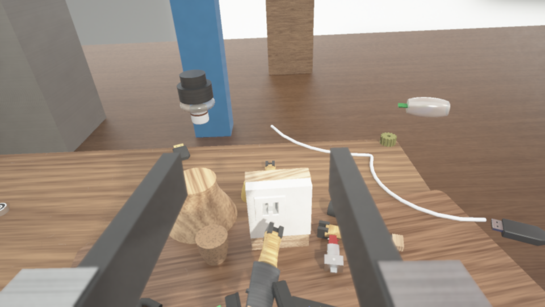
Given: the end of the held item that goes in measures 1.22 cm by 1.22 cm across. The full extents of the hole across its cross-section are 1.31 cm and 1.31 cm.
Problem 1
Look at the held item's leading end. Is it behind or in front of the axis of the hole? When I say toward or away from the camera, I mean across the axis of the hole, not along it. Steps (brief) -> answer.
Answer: Tip at (274, 228), hole at (270, 209)
Gap along the axis ≈ 17.6 mm
Pushed straight in, it lands at (273, 213)
Its miss has a component of 4.8 px away from the viewer
Scale that way ≈ 0.89 px/mm
Offset = 4.8 / 0.89 = 5.4 mm
Answer: behind
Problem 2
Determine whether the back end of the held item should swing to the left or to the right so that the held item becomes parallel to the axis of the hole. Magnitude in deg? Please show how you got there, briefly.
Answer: Tip at (274, 228)
50 mm back along its center line: (263, 282)
If it were straight, that would be at (279, 283)
The difference has a component of 15.5 px to the left
At about 1.49 px/mm, that's 15.5 / 1.49 = 10.4 mm
Its back end leans asin(10.4 / 50) = 12° that way, so its tip points to the right
Answer: 12° right
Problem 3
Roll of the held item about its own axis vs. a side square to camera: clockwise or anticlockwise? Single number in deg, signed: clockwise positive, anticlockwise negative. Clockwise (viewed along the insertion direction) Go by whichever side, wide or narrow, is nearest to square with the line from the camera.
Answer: +12
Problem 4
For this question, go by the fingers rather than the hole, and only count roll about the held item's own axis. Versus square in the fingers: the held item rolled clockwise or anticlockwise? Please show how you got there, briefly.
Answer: Across its tip, its midline runs from (267, 226) to (281, 231)
Square in the fingers, that would run from (267, 228) to (281, 229)
So it's rolled about 24° clockwise
Answer: clockwise
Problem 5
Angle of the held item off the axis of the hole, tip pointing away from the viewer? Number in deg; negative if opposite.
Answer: +1
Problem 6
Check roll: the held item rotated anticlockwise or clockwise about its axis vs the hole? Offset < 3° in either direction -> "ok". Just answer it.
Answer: clockwise
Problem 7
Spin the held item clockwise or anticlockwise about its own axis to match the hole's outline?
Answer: anticlockwise
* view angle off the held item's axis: 46°
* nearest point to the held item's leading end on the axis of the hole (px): (271, 224)
